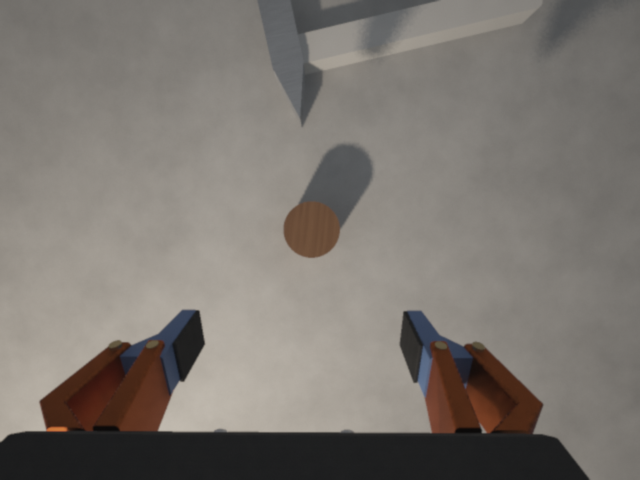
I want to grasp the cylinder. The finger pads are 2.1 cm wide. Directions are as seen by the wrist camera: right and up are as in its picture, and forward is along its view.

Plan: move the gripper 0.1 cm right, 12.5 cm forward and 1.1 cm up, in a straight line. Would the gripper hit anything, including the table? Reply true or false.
false
